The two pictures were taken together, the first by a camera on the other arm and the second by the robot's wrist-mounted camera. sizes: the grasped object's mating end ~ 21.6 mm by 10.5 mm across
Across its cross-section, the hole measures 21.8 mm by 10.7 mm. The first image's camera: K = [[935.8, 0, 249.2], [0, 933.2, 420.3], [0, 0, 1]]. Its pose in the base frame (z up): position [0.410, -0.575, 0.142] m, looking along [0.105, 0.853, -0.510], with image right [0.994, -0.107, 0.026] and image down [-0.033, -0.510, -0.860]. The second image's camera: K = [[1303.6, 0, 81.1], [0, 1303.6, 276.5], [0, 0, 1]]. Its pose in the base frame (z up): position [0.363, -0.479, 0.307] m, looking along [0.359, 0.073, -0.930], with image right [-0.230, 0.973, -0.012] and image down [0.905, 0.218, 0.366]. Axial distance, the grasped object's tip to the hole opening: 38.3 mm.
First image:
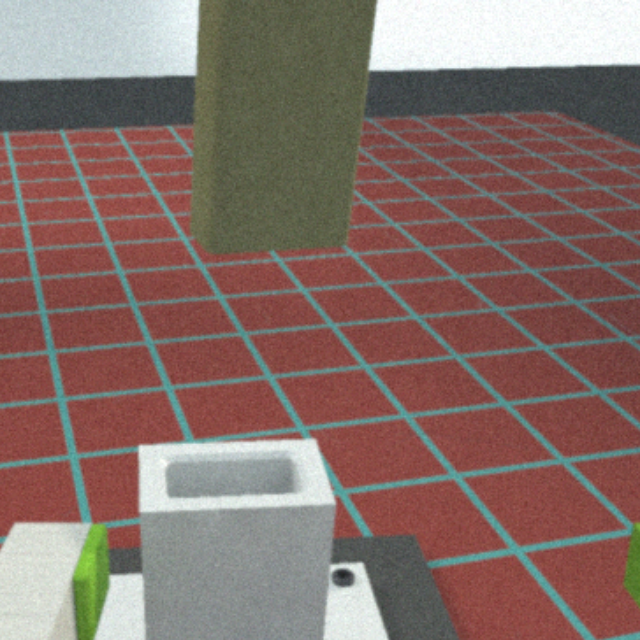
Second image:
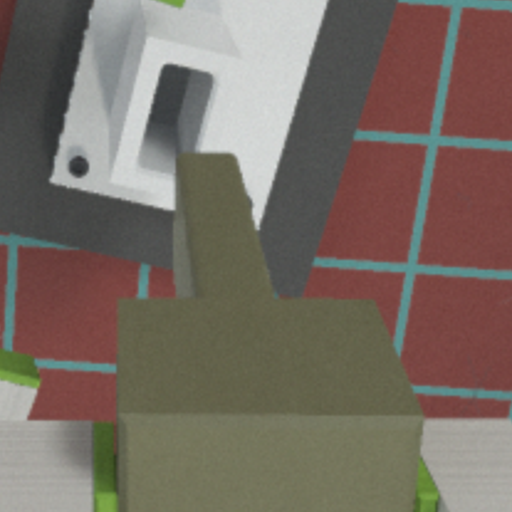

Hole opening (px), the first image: (233, 473)
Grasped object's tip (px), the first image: (268, 237)
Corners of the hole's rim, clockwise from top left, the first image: (164, 458), (294, 453), (304, 489), (166, 495)
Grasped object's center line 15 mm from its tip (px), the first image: (277, 133)
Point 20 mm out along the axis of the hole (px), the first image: (235, 363)
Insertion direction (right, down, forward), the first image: [-0.03, 0.86, 0.51]
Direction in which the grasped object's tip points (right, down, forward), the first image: [-0.07, 0.86, 0.51]
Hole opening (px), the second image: (175, 122)
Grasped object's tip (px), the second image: (204, 212)
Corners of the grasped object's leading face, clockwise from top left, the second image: (175, 152), (238, 152), (233, 271), (172, 270)
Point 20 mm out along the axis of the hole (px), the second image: (181, 150)
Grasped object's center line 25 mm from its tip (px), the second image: (215, 271)
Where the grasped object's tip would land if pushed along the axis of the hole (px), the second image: (190, 150)
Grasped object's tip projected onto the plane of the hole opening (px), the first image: (260, 457)
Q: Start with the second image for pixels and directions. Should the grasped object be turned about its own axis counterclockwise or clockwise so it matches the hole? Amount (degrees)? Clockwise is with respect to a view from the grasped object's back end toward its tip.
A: Clockwise, 14 degrees
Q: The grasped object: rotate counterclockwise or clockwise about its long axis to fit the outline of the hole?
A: Clockwise
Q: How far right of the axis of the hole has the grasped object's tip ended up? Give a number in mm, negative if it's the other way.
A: 1.6
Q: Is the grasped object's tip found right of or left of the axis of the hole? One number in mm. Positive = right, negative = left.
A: 1.6
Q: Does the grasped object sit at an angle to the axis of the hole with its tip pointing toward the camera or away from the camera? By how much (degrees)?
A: Toward, 2 degrees
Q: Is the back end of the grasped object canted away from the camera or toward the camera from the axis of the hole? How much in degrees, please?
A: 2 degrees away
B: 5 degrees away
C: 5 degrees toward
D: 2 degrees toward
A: A
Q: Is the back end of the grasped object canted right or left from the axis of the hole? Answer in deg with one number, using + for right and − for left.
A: -1
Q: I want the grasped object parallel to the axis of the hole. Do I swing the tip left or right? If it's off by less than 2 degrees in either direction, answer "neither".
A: neither
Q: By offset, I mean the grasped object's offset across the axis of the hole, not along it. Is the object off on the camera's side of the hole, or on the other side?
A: the other side
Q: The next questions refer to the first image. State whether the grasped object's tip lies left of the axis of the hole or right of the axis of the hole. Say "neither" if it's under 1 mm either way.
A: Right
